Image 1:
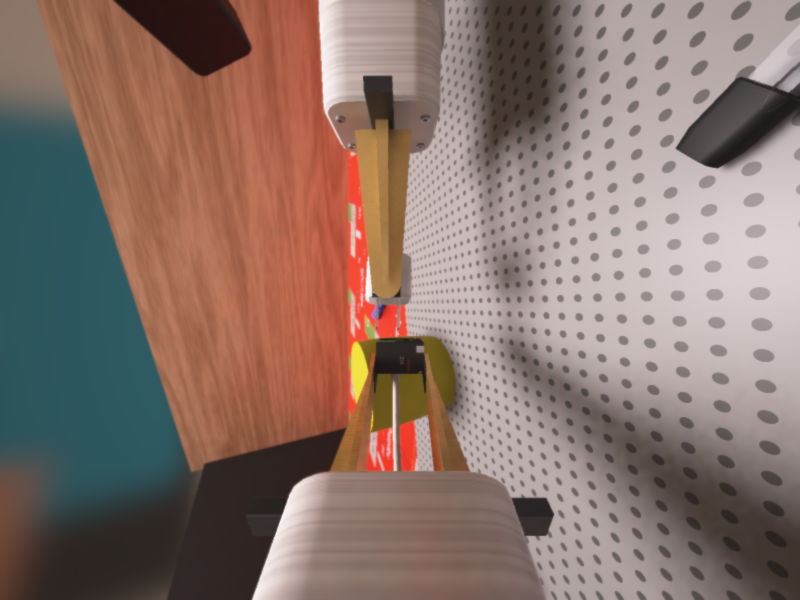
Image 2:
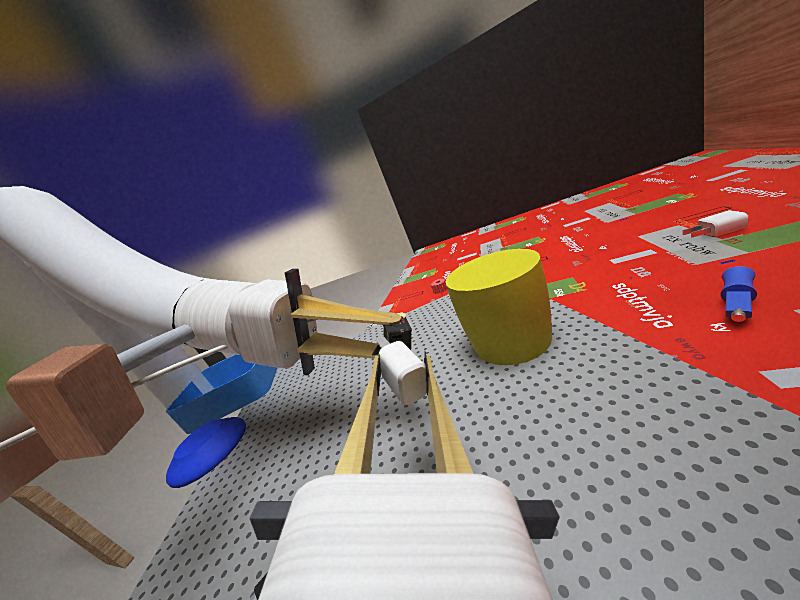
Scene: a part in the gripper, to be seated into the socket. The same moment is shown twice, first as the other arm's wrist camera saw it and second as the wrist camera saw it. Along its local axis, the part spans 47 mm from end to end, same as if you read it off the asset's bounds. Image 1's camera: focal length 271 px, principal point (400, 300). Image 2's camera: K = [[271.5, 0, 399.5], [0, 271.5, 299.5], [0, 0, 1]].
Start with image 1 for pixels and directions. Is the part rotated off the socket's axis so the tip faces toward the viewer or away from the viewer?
toward
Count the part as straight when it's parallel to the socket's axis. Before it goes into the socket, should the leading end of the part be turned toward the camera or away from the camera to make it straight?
away
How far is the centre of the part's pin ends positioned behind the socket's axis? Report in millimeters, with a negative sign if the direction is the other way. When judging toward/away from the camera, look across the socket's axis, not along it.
-13
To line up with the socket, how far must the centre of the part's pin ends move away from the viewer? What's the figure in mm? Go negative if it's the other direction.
13
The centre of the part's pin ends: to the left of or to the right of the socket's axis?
left
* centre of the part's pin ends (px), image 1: (387, 329)
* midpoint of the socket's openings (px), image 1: (395, 339)
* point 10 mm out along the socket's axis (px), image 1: (395, 323)
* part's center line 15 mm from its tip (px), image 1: (388, 304)
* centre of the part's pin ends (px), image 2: (380, 346)
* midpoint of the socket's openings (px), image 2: (397, 344)
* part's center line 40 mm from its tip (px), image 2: (409, 379)
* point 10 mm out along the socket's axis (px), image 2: (399, 351)
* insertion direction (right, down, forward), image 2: [-0.19, -0.38, 0.90]
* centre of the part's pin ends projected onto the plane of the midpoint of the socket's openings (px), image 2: (379, 340)
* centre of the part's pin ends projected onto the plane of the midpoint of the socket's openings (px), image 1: (387, 341)
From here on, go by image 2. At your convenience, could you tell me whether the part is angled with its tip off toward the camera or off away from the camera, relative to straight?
Toward
